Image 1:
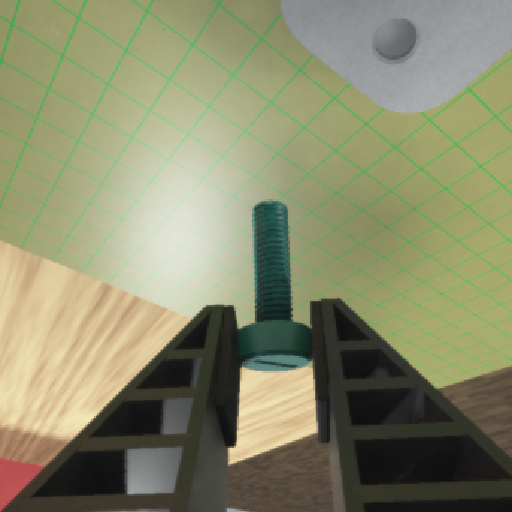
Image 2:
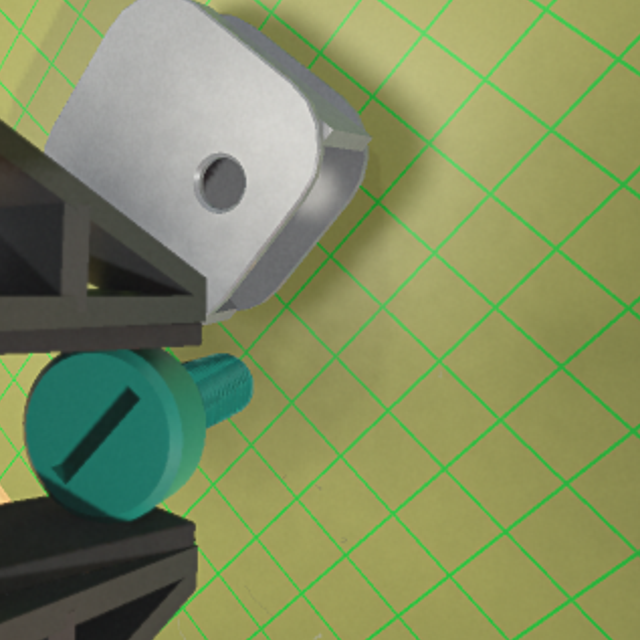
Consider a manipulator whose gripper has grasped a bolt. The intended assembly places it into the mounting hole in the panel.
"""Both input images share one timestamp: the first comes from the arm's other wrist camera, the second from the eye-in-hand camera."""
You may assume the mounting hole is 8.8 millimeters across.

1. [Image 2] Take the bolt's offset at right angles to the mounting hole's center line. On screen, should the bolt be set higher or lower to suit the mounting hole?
higher

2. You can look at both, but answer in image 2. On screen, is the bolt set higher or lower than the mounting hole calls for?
lower

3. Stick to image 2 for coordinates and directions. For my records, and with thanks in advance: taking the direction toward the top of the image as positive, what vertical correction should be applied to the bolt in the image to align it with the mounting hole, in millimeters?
+28.5 mm

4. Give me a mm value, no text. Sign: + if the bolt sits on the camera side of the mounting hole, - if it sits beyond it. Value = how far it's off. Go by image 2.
13.7

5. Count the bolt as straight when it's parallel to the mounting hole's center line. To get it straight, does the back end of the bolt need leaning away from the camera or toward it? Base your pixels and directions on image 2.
Away from the camera

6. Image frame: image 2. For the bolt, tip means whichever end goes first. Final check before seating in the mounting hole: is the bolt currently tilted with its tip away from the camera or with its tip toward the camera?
It is tilted with its tip 12° away from the camera.

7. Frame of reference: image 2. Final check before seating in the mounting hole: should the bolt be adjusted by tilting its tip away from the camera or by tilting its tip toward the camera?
It should be adjusted by tilting its tip 12° toward the camera.

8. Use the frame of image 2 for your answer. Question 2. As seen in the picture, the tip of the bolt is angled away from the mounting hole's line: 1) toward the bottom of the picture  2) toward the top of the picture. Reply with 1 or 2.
1

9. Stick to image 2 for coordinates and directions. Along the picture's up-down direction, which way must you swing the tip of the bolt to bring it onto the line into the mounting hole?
Upward
